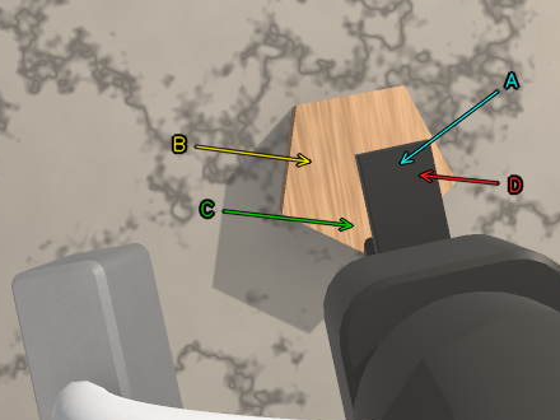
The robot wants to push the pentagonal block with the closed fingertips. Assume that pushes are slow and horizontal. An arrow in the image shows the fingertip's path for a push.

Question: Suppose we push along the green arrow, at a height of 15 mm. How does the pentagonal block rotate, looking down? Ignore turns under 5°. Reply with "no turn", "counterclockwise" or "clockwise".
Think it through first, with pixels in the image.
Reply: The push goes from [224, 211] to [351, 225].
In the image, it goes mostly right.
The center of mass is at [359, 168].
The push's line passes below the center of mass.
Pushing right, below the center of mass, turns it counterclockwise.
Answer: counterclockwise
